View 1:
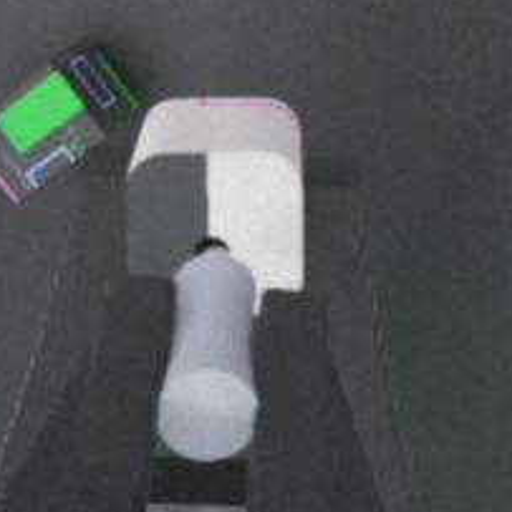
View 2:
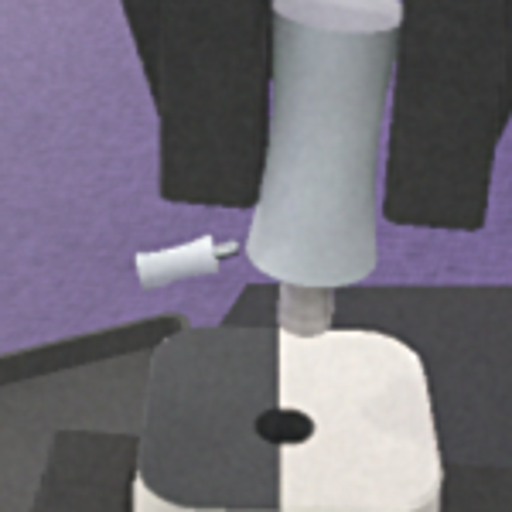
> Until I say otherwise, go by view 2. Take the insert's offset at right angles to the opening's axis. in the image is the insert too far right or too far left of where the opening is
too far right
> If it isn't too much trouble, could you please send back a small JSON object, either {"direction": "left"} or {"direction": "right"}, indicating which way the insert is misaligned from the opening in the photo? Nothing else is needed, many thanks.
{"direction": "right"}
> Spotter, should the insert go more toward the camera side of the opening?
Yes
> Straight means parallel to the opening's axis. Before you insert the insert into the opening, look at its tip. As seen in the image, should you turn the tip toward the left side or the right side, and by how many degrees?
The right side, 2 degrees
